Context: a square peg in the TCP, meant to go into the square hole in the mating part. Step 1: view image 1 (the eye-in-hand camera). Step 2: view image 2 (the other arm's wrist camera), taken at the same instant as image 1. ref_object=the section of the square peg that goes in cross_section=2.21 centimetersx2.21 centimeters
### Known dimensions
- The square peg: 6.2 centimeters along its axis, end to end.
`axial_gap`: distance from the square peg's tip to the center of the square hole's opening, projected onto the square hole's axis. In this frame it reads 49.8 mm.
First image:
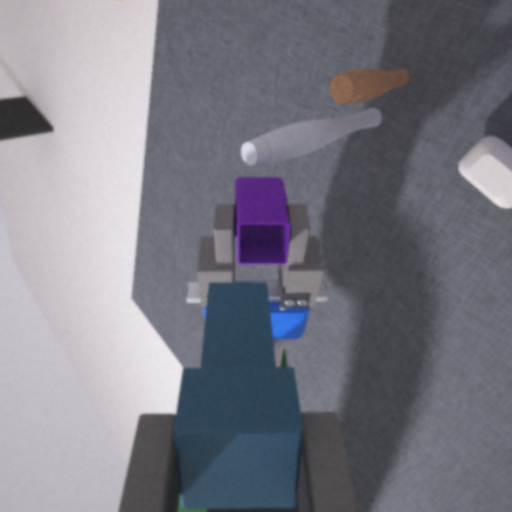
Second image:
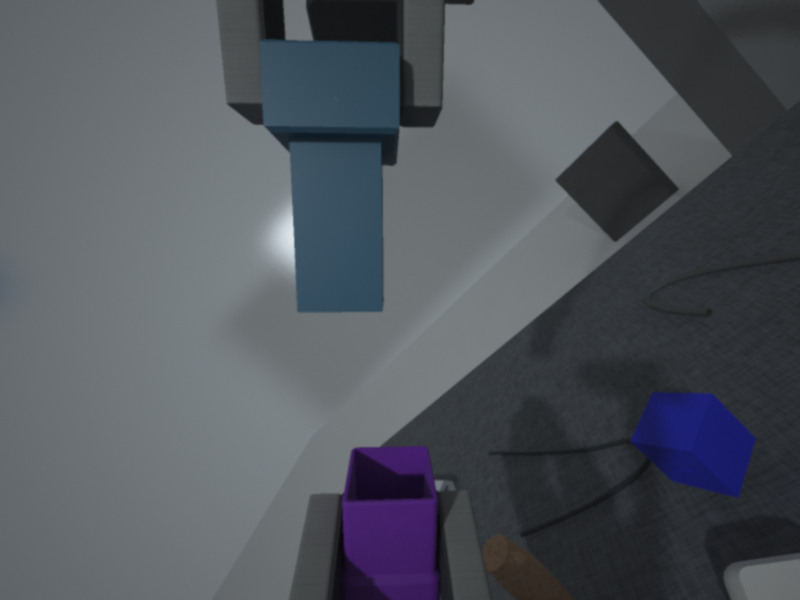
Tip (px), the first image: x=238, y=305
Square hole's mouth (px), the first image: x=263, y=244
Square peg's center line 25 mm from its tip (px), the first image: x=238, y=356
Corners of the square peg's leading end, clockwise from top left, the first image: x=208, y=282, x=267, y=282, x=265, y=327, x=210, y=327
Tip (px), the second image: x=345, y=306
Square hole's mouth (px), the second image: x=390, y=471
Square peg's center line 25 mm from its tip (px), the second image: x=343, y=218
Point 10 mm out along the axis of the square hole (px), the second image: x=390, y=441
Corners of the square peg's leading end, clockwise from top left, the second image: x=297, y=312, x=315, y=301, x=383, y=301, x=382, y=312
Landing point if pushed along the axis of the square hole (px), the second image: x=350, y=458
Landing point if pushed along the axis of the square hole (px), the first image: x=237, y=233
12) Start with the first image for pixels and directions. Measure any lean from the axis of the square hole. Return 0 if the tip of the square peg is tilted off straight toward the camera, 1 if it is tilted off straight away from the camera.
1
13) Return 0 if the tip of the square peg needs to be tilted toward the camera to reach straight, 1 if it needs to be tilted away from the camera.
0
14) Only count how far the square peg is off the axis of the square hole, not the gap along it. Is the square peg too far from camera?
No
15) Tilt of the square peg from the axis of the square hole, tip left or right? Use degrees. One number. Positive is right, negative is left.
-0.2
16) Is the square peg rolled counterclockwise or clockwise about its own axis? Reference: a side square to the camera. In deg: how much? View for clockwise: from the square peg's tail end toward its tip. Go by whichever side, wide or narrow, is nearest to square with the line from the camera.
0.0°
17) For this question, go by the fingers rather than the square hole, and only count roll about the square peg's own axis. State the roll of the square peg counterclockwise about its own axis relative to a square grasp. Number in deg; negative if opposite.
0.0
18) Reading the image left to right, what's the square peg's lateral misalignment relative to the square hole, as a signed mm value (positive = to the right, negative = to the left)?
-12.4 mm
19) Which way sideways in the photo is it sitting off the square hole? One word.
left
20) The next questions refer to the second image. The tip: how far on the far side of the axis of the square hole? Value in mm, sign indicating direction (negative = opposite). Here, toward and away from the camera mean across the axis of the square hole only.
7.6
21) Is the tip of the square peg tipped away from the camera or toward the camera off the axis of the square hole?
Toward
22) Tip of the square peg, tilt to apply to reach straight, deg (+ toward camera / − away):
-3.4°
